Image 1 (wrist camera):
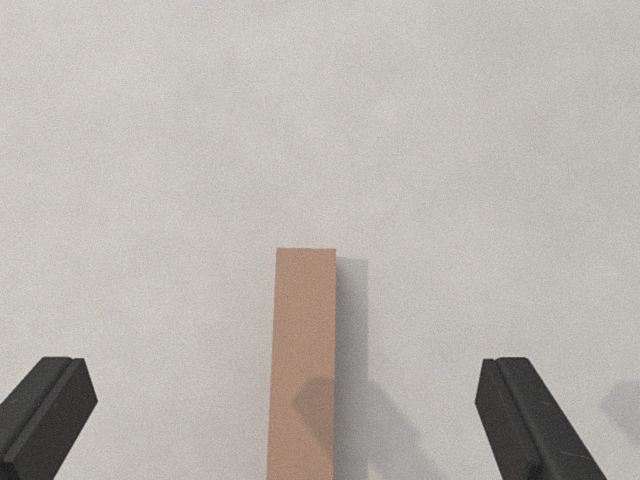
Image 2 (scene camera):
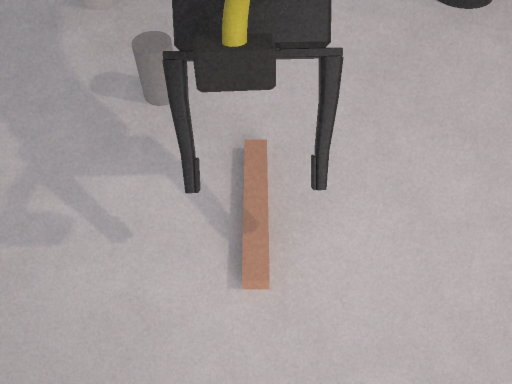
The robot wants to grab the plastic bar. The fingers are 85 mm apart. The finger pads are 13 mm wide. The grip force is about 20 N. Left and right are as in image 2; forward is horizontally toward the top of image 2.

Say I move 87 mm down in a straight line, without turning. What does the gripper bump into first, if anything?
The table
